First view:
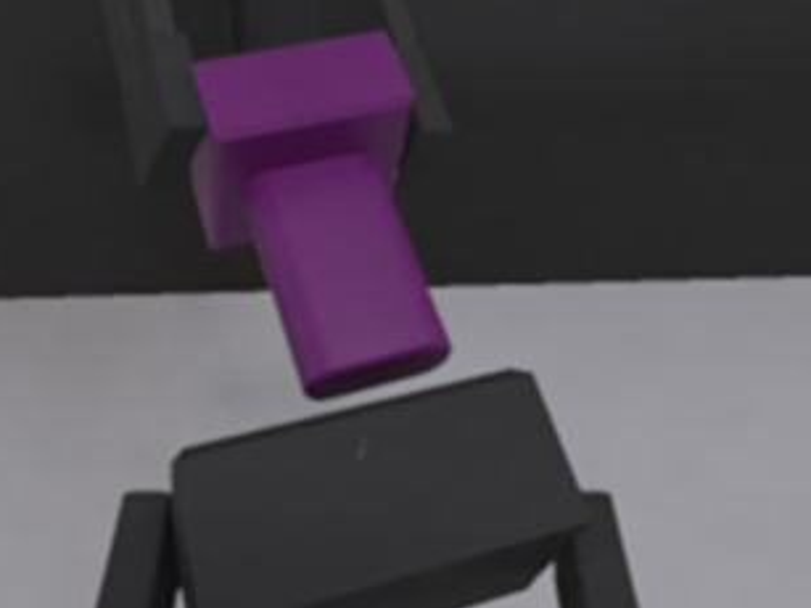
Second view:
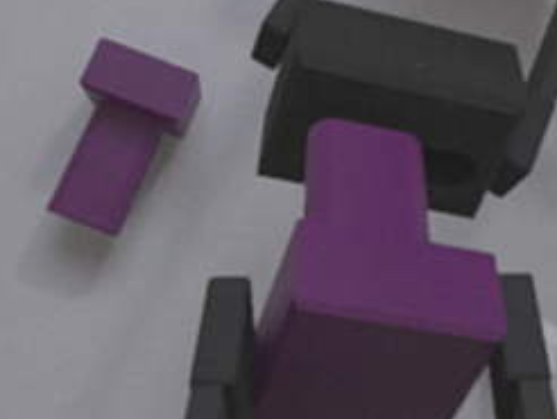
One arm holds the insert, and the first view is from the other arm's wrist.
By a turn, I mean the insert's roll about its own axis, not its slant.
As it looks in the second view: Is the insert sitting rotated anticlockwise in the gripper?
No
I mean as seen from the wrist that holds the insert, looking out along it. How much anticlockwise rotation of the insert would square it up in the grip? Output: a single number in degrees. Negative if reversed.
17.1
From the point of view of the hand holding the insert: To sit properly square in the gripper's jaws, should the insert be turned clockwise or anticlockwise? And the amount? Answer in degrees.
Anticlockwise, 17.1°
